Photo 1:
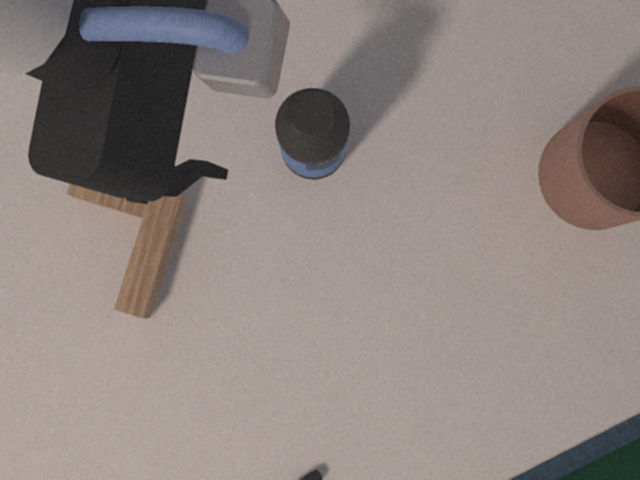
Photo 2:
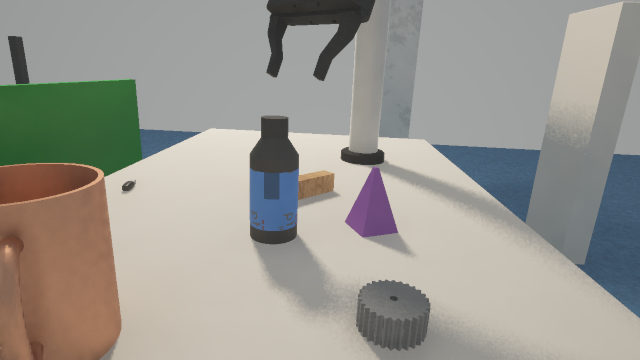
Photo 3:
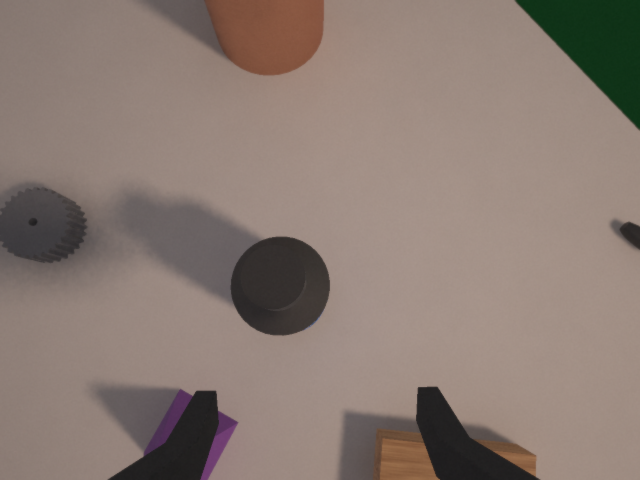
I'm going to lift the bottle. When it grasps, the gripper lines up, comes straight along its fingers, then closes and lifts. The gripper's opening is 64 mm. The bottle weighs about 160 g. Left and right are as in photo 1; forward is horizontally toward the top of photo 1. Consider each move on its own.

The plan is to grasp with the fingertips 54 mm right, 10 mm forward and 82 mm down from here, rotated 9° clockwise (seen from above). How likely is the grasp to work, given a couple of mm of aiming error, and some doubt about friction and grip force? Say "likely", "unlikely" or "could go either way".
likely

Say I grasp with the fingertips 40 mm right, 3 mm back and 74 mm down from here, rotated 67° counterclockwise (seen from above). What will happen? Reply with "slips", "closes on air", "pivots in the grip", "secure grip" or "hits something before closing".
slips

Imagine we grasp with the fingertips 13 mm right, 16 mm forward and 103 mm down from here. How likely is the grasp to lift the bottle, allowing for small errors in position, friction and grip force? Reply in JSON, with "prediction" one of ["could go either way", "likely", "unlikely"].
{"prediction": "unlikely"}

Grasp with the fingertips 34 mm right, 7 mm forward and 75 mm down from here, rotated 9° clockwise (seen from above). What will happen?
It slips out of the fingers as they lift.

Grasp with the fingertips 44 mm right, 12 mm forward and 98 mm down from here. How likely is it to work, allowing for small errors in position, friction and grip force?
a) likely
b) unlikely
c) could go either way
a

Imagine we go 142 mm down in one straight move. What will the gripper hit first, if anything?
Nothing
